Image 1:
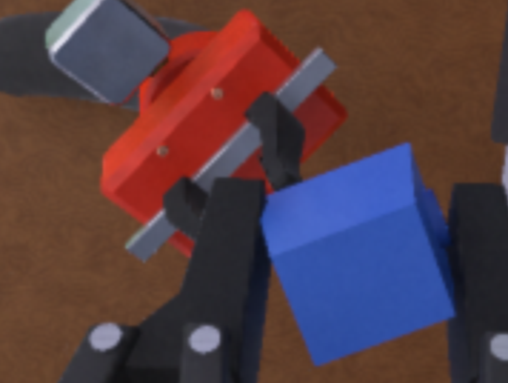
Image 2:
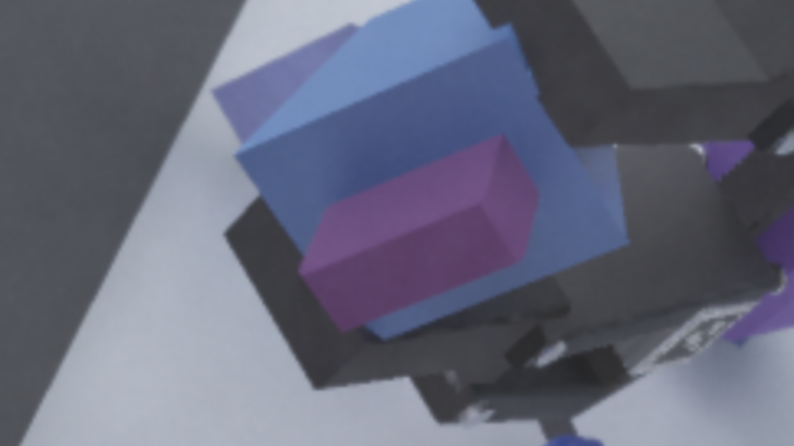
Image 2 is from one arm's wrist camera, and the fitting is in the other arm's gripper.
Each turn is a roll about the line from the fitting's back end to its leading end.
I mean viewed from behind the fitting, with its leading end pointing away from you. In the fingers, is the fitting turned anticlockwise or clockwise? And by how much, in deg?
22° anticlockwise
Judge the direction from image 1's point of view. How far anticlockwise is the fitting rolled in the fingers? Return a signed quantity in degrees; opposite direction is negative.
22
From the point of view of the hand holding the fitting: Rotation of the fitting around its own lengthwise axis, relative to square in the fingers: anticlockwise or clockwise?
anticlockwise
